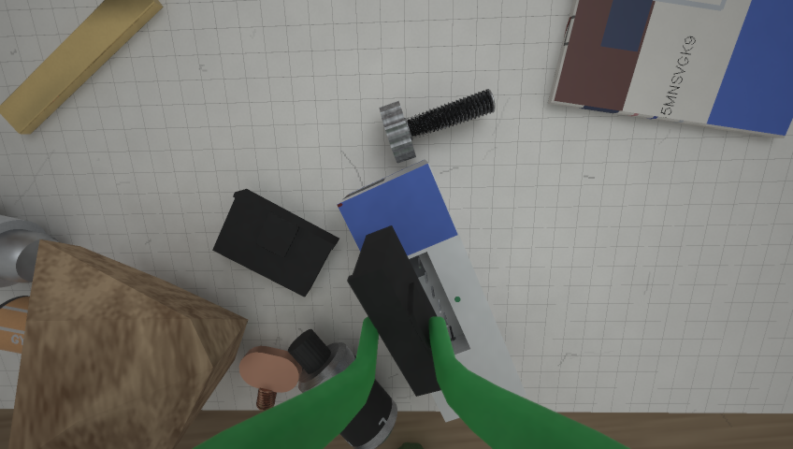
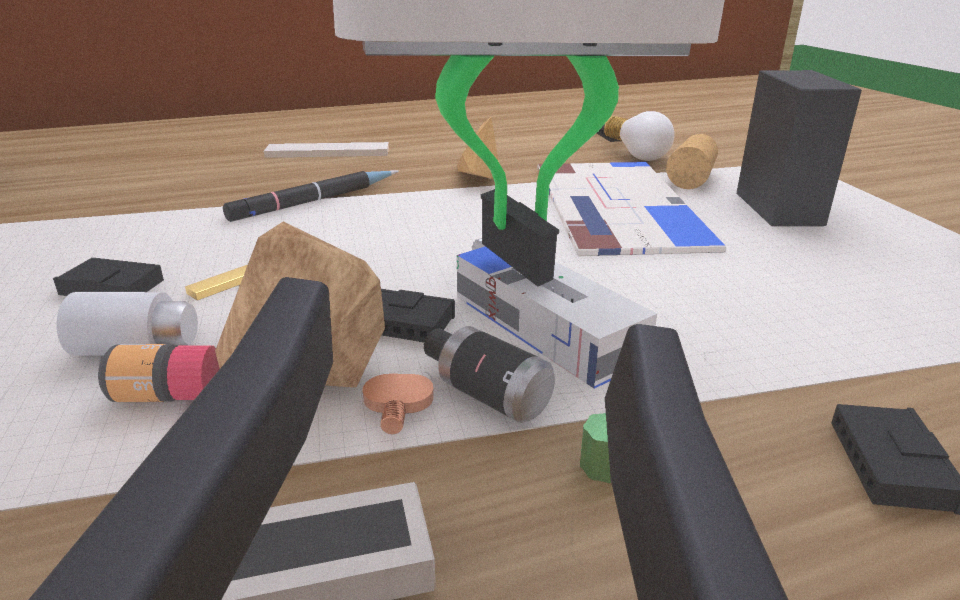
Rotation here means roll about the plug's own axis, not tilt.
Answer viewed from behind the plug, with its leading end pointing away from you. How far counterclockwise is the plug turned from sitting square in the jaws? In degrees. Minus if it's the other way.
+24
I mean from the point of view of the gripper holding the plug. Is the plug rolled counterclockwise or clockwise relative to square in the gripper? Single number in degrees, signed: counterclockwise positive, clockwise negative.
+24
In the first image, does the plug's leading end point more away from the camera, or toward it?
away
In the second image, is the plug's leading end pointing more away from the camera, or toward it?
away
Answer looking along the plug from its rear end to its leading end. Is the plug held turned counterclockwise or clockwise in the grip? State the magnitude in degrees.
counterclockwise, 24°
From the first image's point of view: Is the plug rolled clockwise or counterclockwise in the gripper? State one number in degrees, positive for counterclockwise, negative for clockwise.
+24
